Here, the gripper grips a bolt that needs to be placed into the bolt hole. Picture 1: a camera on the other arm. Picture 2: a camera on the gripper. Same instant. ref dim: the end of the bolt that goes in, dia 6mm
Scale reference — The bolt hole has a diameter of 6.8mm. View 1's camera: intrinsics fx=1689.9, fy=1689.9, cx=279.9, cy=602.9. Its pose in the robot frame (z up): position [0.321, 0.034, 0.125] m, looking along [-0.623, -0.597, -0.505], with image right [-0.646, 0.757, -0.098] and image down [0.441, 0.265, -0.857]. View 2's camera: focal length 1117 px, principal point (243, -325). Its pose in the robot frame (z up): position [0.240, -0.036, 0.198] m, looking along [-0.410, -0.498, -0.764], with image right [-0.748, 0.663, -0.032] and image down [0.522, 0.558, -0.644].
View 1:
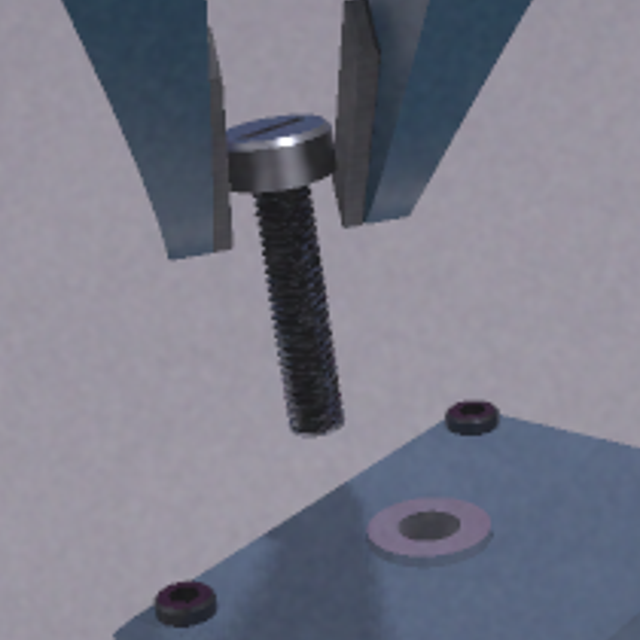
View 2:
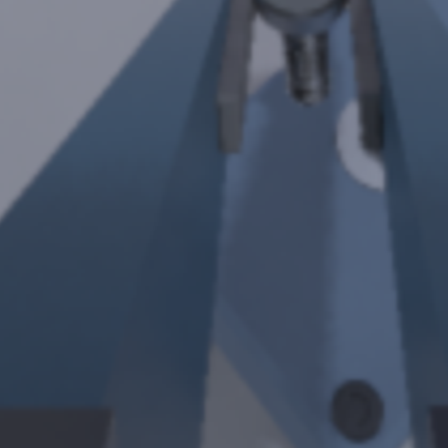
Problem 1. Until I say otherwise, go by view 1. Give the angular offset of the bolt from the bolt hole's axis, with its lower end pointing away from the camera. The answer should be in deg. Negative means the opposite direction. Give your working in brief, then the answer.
If it were straight, the bolt would be seen about 65° from end-on
It's seen about 68° from end-on
Its back end leans 68 - 65 = 3° farther from the camera, so its lower end points closer to the camera
Answer: -3

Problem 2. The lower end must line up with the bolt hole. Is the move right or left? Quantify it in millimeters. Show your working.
Lower end at (317, 426), bolt hole at (428, 526)
Gap along the axis ≈ 11.9 mm
Pushed straight in, it lands at (327, 527)
Its miss has a component of 101.5 px left
Scale that way ≈ 9.37 px/mm
Offset = 101.5 / 9.37 = 10.8 mm
Answer: right, 10.8 mm

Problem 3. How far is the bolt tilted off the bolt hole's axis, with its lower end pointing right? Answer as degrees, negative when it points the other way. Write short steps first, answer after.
Lower end at (317, 426)
30 mm back along its center line: (273, 137)
If it were straight, that would be at (289, 139)
The difference has a component of 16.7 px left
At about 10.48 px/mm, that's 16.7 / 10.48 = 1.6 mm
Its back end leans asin(1.6 / 30) = 3° that way, so its lower end points right
Answer: 3
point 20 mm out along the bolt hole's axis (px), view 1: (418, 350)
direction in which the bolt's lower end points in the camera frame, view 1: [0.15, 0.88, 0.46]
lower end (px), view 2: (308, 84)
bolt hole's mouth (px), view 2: (384, 139)
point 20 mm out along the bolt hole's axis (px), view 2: (394, 86)
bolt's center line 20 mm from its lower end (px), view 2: (302, 14)
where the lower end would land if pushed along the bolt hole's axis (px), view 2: (307, 115)

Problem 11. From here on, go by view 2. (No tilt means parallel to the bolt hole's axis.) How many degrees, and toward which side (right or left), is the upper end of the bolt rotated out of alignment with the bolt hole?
3° to the left

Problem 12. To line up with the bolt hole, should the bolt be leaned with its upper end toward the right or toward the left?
Its upper end should be leaned toward the right.
